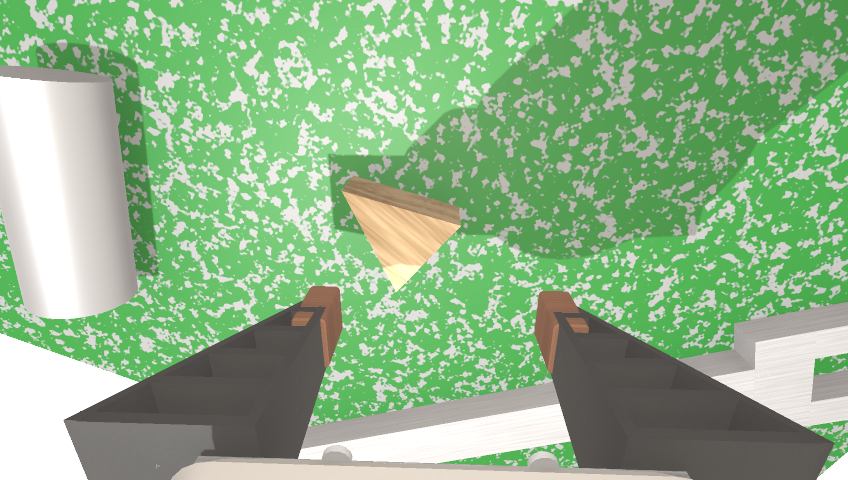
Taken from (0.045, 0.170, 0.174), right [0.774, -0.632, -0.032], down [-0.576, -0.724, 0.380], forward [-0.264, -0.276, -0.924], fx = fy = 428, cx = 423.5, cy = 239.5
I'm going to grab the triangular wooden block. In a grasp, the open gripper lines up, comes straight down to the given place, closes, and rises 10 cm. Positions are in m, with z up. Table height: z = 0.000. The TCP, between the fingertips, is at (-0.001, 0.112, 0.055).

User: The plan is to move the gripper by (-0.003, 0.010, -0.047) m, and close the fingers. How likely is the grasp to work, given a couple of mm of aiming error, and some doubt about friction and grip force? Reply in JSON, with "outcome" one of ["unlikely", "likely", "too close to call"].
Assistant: {"outcome": "too close to call"}
